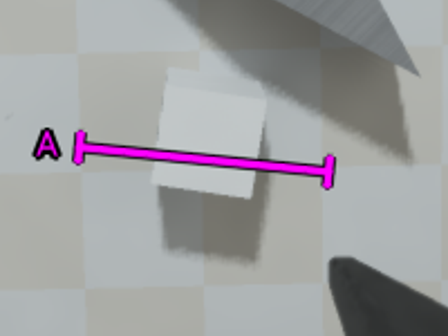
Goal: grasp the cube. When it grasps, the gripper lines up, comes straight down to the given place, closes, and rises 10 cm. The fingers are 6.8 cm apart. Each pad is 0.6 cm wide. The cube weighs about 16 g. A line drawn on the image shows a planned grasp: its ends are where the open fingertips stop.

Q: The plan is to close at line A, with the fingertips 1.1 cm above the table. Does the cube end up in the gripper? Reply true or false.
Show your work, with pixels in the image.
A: Open fingertips: (79, 147) and (328, 171)
Way in: clear.
The fingers overlap it by 1.5 cm from their tips.
Width at the pads: 2.5 cm
Once gripped, the pads press on it head-on.
Weight: about 16 g
Center of mass: (207, 129), 0.9 cm horizontally from the middle of where it's gripped
The pads can hold that.
Answer: true
